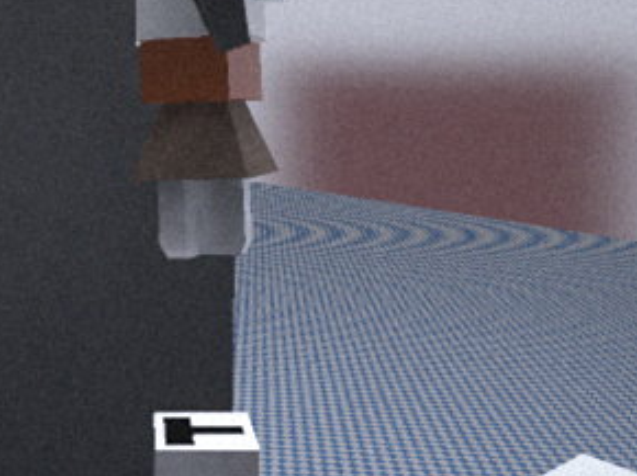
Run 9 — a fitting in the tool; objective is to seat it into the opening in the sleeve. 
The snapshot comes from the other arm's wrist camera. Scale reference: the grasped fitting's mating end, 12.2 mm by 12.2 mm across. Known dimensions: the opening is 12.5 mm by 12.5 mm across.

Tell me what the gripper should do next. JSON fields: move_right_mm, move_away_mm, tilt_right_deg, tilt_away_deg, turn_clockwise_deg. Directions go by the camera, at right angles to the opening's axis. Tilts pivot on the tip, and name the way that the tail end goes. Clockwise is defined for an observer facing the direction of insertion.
{"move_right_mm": -1.2, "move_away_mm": 0.0, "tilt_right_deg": 2, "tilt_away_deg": -1, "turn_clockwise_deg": -22}
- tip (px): (211, 253)
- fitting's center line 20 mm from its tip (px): (205, 124)
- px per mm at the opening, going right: 6.5
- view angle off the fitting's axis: 81.9 deg
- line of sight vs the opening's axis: 69.8 deg
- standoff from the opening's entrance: 27.3 mm
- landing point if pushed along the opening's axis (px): (211, 430)
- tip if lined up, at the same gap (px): (203, 252)
